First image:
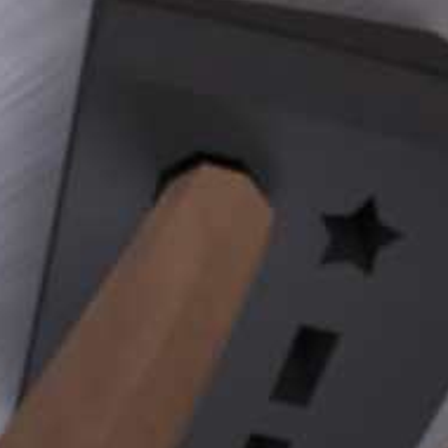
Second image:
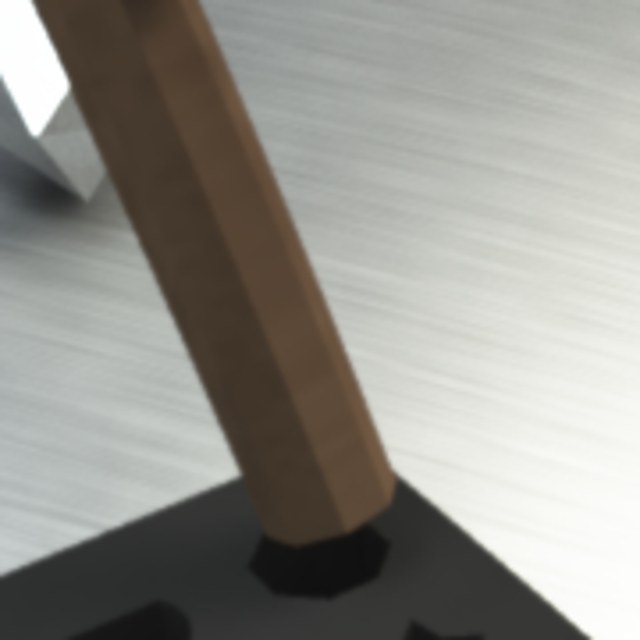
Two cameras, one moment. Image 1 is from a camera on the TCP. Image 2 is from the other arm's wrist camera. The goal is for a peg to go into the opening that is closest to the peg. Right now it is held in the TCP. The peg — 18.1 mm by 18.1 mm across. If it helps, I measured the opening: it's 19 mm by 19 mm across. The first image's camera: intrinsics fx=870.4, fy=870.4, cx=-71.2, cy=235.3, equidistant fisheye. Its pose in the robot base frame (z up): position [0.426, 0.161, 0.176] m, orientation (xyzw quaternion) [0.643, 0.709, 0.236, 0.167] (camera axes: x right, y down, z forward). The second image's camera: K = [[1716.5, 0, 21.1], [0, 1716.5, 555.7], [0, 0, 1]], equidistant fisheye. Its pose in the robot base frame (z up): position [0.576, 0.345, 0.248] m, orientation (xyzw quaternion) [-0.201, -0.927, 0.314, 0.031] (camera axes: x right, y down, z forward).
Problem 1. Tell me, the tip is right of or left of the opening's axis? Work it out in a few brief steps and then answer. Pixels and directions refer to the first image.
Tip at (218, 216), opening at (207, 203)
Gap along the axis ≈ 8.0 mm
Pushed straight in, it lands at (217, 193)
Its miss has a component of 10.1 px right
Scale that way ≈ 5.7 px/mm
Offset = 10.1 / 5.7 = 1.8 mm
Answer: Right
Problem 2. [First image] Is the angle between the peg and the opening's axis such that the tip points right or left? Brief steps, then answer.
Tip at (218, 216)
50 mm back along its center line: (101, 426)
If it were straight, that would be at (223, 425)
The difference has a component of 123.9 px left
At about 8.23 px/mm, that's 123.9 / 8.23 = 15.1 mm
Its tail end leans asin(15.1 / 50) = 18° that way, so its tip points right
Answer: Right
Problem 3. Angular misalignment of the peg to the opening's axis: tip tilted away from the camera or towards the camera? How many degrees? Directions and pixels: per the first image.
3 degrees towards
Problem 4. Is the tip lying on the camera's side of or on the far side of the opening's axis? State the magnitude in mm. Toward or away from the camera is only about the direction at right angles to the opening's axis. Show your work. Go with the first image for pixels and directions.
The first image: tip at (218, 216), opening at (207, 203)
The second image: tip at (331, 507), opening at (319, 555)
Let g be the gap along the axis, d the offset away from the first image's camera, and s the offset to the right in the first image
s ≈ 1.8 mm
In the first image it looks 2.2 mm out along the axis: 0.48 g + 0.88 d - 0.01 s = 2.2
In the second image it looks 6.3 mm out along the axis: 0.8 g - 0.41 d - 0.44 s = 6.3
Solving: g = 7.9 mm, d = -1.8 mm
Answer: 1.8 mm to the camera's side
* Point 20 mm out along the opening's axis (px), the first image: (208, 265)
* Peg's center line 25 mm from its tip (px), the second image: (265, 346)
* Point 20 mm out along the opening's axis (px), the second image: (304, 436)
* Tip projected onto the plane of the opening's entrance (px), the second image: (337, 553)
